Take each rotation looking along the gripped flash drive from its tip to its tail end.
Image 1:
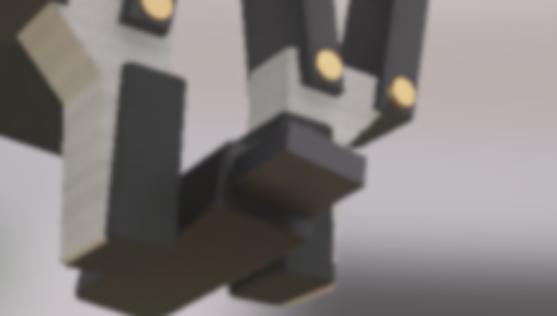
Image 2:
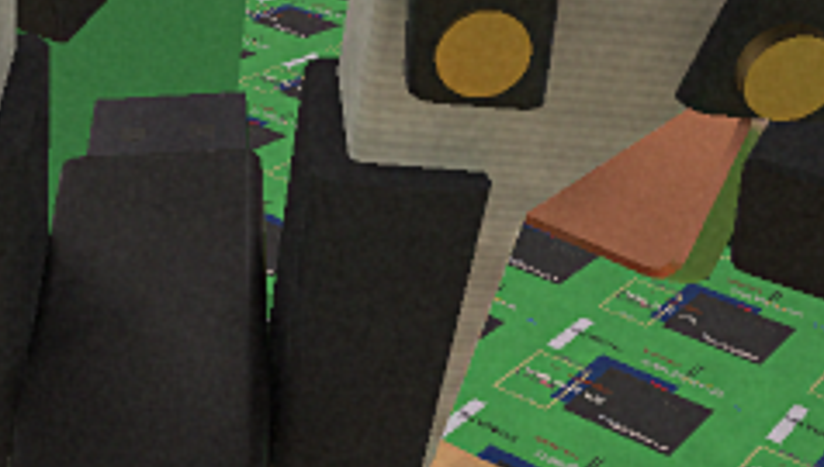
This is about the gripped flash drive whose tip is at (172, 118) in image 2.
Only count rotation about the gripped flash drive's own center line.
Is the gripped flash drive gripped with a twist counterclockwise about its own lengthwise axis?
No

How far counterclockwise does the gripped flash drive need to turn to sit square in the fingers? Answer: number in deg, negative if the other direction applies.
8.7
